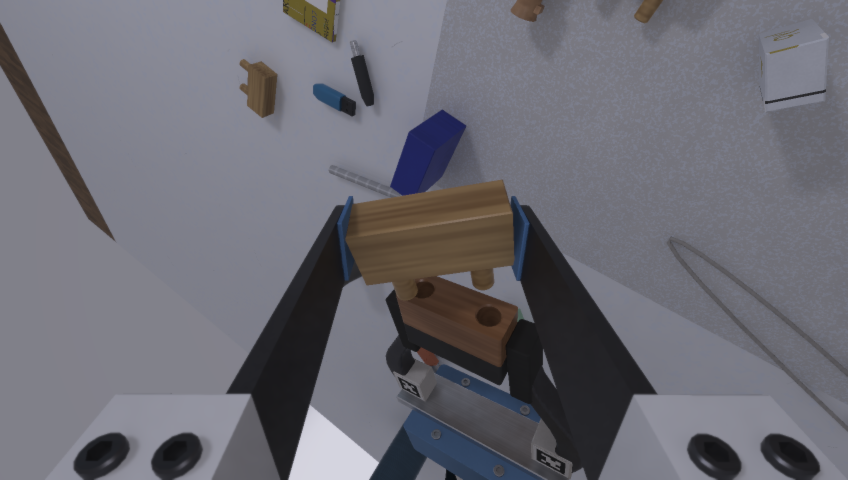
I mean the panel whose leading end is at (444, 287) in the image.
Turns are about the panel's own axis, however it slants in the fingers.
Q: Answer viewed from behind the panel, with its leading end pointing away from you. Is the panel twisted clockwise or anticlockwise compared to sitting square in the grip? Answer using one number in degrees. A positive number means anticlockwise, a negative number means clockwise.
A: 1

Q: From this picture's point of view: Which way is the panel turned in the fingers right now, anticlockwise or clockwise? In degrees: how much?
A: 1° anticlockwise
